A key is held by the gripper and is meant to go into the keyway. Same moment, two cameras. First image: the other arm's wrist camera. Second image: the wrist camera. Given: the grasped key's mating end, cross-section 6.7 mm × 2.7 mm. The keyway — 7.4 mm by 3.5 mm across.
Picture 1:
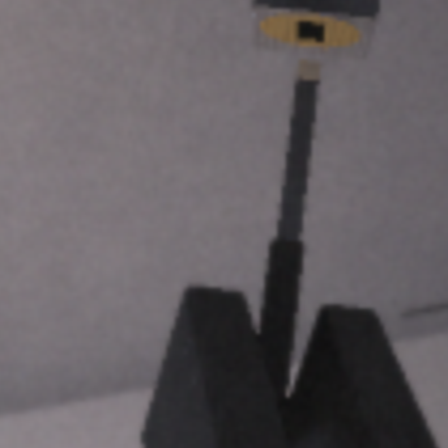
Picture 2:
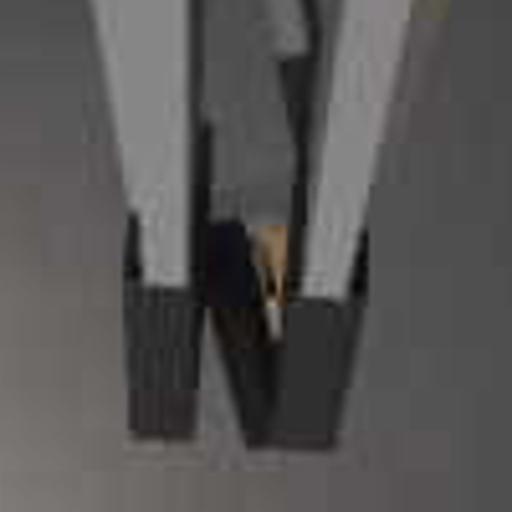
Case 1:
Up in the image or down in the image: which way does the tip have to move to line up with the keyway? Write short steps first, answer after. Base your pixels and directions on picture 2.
Tip at (254, 251), keyway at (260, 273)
Gap along the axis ≈ 5.5 mm
Pushed straight in, it lands at (255, 241)
Its miss has a component of 31.6 px up in the image
Scale that way ≈ 7.19 px/mm
Offset = 31.6 / 7.19 = 4.4 mm
Answer: Down

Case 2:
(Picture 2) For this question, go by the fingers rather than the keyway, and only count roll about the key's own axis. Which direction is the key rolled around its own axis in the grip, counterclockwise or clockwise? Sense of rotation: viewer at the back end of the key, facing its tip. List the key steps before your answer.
Across its tip, its midline runs from (244, 254) to (264, 249)
Square in the fingers, that would run from (244, 250) to (265, 252)
So it's rolled about 18° counterclockwise
Answer: Counterclockwise
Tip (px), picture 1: (309, 62)
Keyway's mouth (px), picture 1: (310, 31)
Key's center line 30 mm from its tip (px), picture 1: (278, 320)
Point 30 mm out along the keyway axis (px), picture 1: (284, 275)
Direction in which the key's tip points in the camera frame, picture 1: [0.12, -0.93, 0.34]
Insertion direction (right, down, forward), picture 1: [0.11, -0.93, 0.36]
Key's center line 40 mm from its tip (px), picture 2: (243, 353)
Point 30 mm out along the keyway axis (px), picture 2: (256, 341)
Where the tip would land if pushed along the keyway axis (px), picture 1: (314, 20)
